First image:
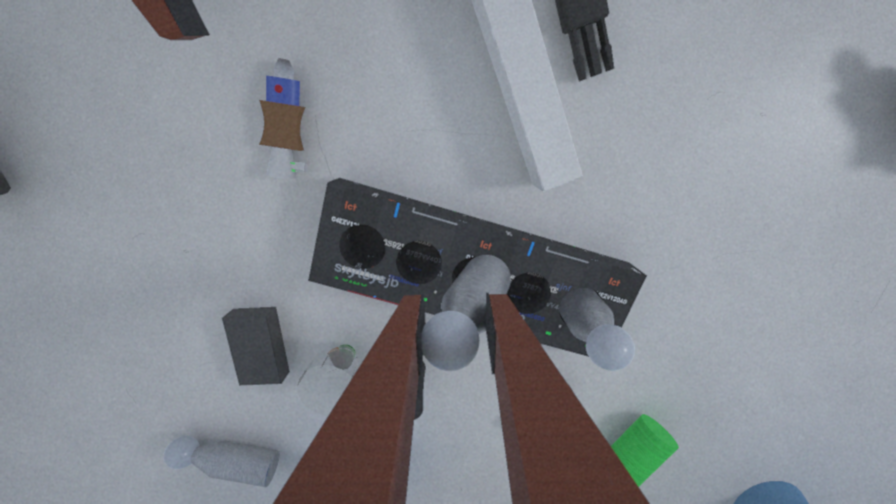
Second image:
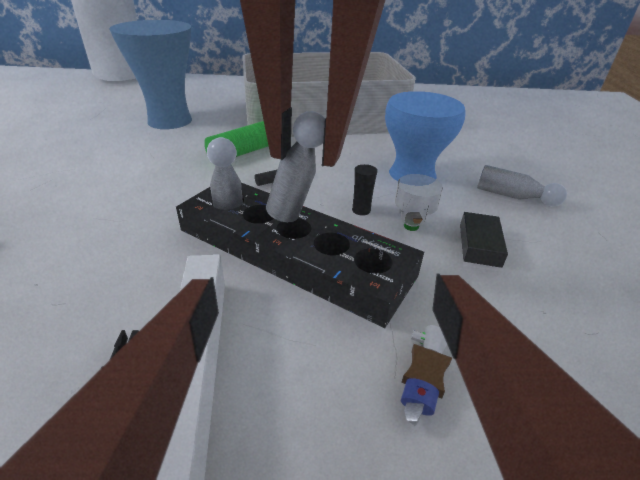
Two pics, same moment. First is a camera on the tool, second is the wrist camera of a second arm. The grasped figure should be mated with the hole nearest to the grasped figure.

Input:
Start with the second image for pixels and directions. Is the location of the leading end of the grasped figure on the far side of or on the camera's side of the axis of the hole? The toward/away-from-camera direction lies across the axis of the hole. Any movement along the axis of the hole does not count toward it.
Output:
camera's side
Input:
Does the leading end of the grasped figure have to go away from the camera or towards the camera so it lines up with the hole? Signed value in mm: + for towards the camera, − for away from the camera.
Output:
-5.7
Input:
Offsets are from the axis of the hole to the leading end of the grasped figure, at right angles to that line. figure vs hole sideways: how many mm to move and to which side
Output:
7.8 mm, right
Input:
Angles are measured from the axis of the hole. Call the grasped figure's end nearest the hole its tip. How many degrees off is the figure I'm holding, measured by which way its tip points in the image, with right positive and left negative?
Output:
-16°
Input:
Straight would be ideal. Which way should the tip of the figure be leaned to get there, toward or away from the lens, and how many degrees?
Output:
Toward the lens, 5°
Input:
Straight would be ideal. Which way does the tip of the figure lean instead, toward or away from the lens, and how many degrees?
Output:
Away from the lens, 5°
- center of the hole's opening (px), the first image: [474, 278]
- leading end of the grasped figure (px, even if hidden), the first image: [487, 276]
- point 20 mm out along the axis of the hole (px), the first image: [476, 292]
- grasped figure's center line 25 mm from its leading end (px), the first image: [475, 297]
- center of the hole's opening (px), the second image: [294, 228]
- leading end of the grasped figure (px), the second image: [282, 211]
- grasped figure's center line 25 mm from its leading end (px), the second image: [292, 181]
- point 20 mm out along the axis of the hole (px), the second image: [293, 204]
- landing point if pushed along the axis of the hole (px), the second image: [283, 233]
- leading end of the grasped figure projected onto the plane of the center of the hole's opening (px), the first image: [484, 264]
